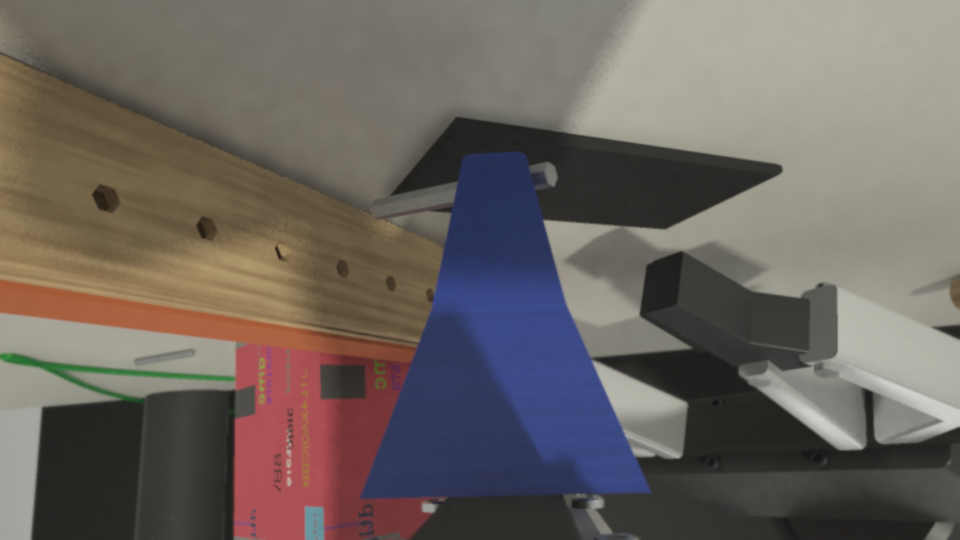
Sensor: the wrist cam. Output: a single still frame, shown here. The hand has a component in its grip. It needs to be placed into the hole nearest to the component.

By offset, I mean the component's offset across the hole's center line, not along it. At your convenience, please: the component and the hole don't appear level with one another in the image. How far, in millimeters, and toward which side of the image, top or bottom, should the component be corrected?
Toward the bottom, 3 mm
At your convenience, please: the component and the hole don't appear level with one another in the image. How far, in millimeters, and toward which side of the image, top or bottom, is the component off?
Toward the top, 3 mm
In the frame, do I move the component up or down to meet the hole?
down
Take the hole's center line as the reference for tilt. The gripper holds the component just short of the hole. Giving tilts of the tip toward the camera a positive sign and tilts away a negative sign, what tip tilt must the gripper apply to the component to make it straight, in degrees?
+10°
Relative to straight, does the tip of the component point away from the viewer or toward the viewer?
away
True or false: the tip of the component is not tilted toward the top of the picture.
False
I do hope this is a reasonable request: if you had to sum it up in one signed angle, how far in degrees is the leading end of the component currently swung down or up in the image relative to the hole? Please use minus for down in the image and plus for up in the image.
+3°
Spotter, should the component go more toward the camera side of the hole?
Yes
